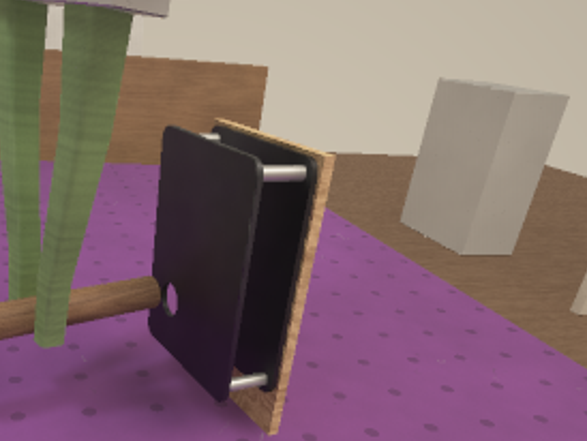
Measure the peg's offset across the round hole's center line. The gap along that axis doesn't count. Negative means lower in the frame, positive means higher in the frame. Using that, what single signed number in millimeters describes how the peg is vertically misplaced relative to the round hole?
+4.2 mm
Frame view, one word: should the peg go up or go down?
down
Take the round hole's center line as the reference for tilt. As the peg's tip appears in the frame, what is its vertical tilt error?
Tip tilted up
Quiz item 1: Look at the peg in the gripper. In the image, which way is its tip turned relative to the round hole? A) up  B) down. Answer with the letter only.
A
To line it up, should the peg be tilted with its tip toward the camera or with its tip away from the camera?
Tilt it 6° with its tip toward the camera.
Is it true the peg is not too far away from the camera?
No
